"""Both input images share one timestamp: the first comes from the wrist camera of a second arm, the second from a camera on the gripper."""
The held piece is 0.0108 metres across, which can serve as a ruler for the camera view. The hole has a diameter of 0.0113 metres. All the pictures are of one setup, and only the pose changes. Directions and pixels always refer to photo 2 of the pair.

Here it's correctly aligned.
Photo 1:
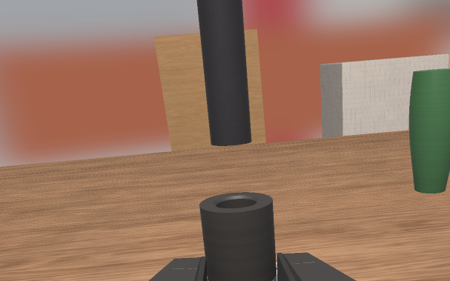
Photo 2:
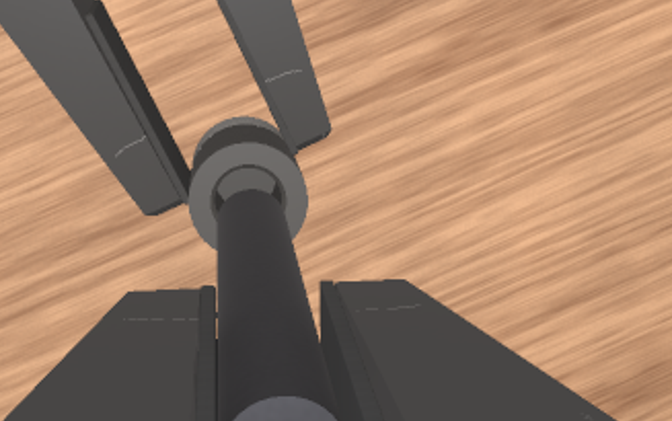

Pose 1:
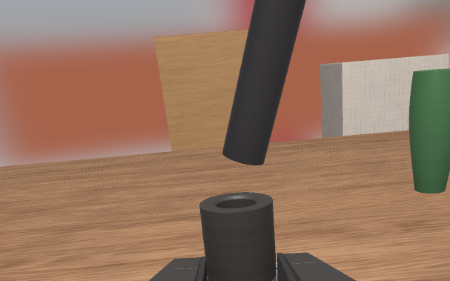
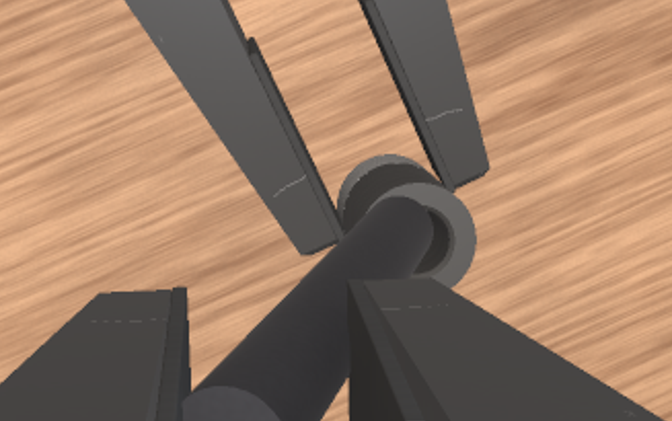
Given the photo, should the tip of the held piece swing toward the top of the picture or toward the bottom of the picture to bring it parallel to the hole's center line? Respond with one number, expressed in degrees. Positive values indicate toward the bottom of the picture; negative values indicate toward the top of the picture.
0

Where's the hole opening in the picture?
(417, 242)

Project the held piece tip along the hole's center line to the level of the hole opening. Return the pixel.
(386, 213)

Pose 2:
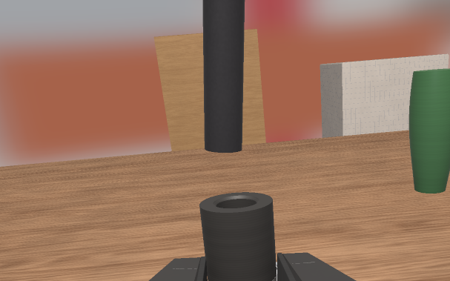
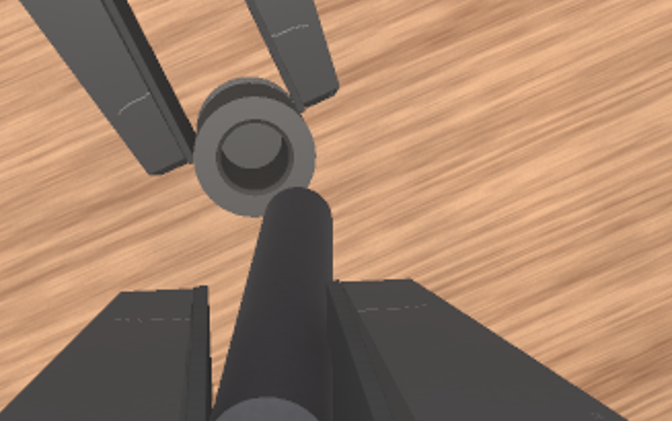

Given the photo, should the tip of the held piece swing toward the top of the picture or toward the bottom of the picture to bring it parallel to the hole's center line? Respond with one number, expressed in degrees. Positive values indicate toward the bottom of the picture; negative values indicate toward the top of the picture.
0

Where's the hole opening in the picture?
(255, 157)

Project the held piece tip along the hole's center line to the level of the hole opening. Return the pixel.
(292, 203)

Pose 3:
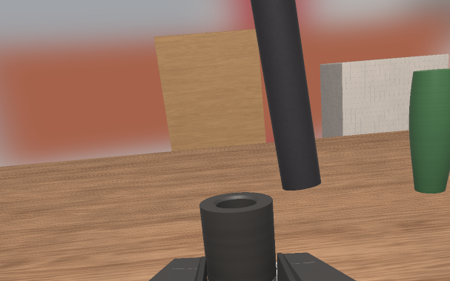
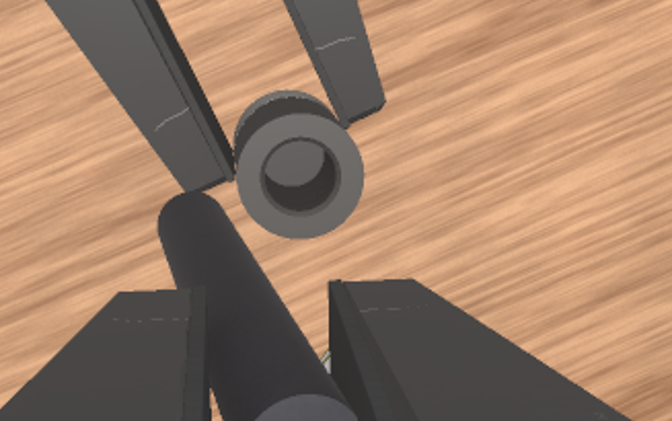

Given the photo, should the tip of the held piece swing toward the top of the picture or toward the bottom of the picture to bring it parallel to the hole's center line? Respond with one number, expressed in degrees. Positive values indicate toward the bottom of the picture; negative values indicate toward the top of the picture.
0

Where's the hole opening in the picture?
(300, 177)

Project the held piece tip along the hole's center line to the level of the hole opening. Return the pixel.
(192, 220)

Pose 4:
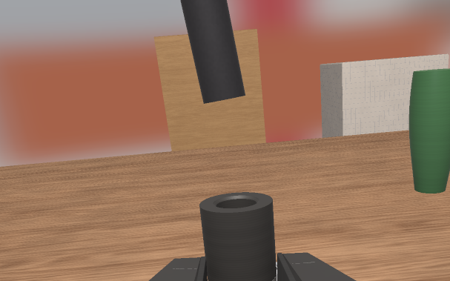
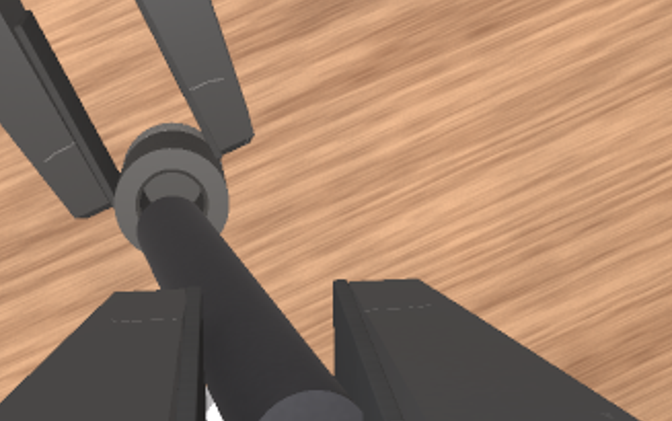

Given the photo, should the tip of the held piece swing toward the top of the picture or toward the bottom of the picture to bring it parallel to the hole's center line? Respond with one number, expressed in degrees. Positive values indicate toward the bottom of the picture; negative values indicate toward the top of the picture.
0

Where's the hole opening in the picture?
(172, 204)

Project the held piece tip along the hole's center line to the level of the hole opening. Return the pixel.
(172, 195)
